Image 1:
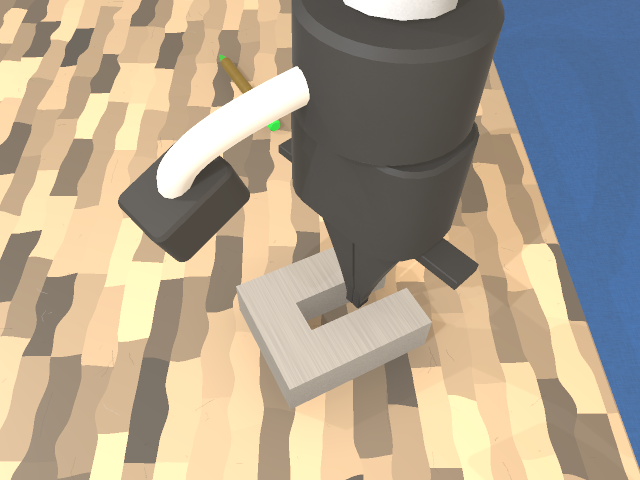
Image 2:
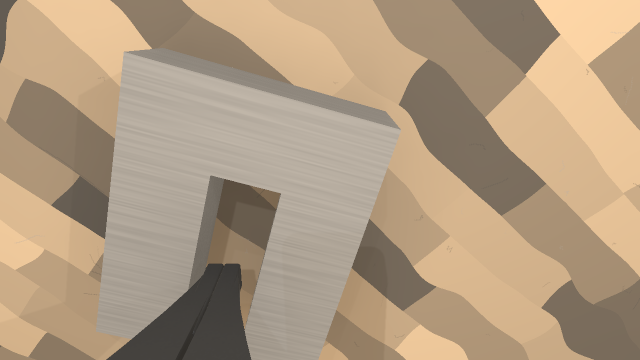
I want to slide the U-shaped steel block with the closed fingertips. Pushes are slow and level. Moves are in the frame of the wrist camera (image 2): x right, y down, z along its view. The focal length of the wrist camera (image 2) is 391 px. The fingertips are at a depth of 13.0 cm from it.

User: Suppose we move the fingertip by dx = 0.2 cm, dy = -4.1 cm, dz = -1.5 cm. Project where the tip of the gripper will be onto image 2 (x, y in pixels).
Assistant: [219, 147]

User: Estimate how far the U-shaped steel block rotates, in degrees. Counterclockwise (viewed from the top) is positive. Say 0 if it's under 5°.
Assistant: 0

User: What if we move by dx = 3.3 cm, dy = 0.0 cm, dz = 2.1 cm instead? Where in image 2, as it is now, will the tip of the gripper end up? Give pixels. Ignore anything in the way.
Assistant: [324, 261]
